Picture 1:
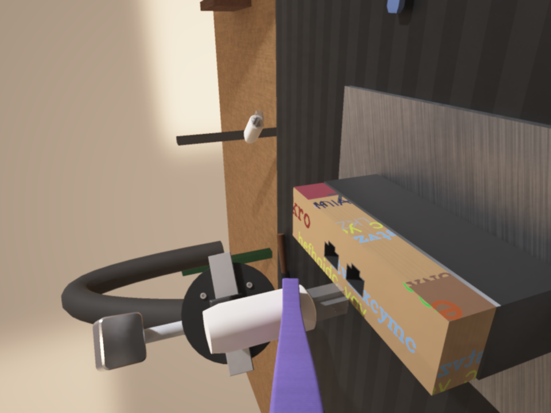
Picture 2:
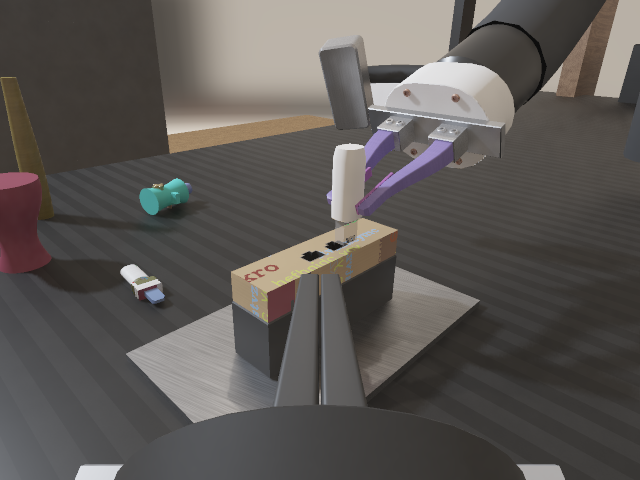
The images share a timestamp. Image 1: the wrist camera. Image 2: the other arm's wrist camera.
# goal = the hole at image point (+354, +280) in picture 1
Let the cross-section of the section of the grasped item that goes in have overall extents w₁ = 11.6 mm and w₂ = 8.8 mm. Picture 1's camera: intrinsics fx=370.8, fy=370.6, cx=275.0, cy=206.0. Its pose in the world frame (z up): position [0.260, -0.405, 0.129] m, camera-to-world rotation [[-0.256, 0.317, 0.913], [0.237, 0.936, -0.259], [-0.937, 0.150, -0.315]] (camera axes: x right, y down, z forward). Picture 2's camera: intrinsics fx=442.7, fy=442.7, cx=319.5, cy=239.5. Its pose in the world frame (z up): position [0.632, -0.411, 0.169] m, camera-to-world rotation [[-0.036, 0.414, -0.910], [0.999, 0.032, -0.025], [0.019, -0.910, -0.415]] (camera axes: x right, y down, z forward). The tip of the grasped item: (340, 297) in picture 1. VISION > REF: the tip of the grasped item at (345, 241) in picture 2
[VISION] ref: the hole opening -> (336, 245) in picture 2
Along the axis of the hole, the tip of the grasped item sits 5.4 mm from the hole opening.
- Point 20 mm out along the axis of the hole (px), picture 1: (309, 291)
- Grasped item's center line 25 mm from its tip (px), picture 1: (283, 312)
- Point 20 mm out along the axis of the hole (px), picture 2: (337, 213)
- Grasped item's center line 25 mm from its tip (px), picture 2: (347, 199)
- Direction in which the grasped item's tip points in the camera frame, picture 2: [-0.02, 0.91, 0.41]
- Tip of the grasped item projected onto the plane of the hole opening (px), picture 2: (345, 249)
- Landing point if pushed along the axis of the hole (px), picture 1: (352, 294)

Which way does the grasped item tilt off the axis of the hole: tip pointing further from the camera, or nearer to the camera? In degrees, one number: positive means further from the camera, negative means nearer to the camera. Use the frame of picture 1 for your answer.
0

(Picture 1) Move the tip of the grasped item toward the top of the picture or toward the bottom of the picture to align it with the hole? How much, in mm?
5.3 mm up

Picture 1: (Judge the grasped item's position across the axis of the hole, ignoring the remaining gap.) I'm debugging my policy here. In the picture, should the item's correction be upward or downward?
Upward

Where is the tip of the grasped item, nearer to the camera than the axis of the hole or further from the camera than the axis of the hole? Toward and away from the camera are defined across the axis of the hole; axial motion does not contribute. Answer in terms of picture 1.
Further

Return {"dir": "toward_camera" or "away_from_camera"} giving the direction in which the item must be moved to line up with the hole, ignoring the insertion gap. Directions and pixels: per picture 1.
{"dir": "toward_camera"}

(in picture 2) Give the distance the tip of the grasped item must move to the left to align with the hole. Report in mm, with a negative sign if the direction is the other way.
5.4

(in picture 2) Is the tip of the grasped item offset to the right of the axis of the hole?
Yes
